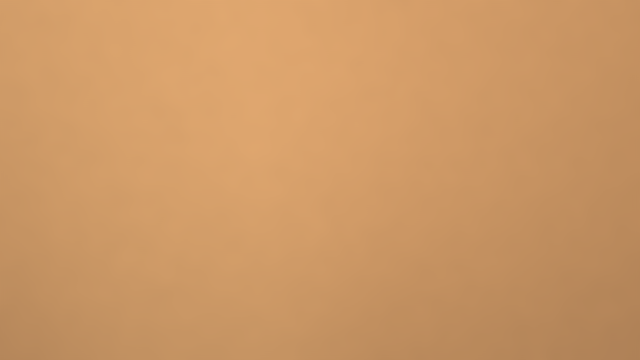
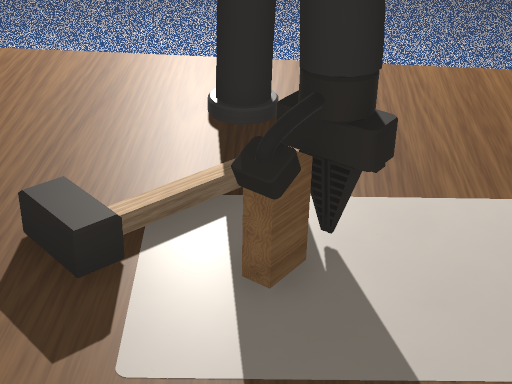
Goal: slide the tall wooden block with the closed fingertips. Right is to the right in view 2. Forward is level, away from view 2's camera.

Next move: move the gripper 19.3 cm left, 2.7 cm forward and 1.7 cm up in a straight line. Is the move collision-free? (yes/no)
no
